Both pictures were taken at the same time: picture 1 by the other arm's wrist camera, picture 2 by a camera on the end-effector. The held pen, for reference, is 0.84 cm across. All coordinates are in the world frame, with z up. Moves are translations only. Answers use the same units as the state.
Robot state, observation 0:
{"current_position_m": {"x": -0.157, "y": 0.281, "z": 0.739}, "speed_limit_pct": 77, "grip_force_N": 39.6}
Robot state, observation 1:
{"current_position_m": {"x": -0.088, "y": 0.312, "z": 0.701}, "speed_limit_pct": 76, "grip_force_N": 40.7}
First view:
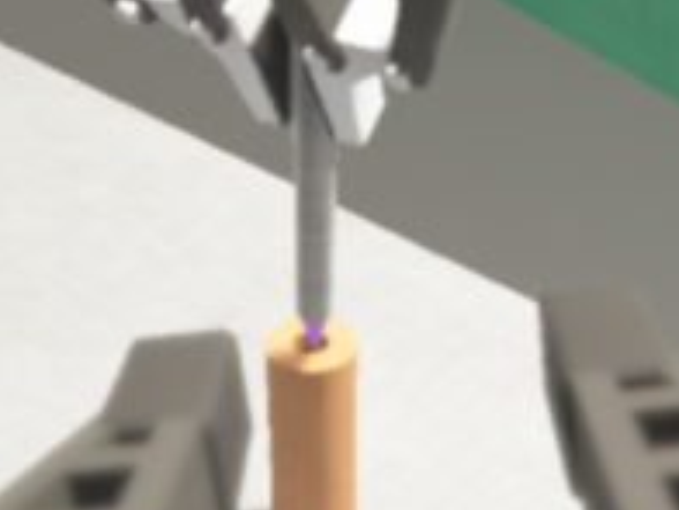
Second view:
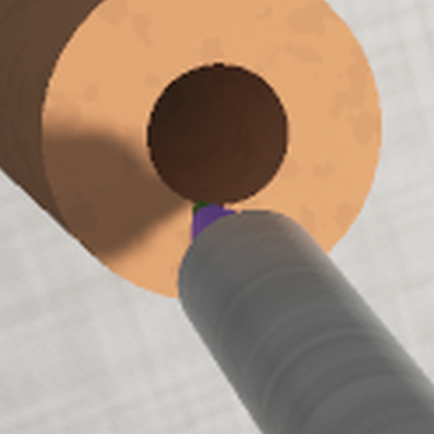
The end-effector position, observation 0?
{"x": -0.157, "y": 0.281, "z": 0.739}
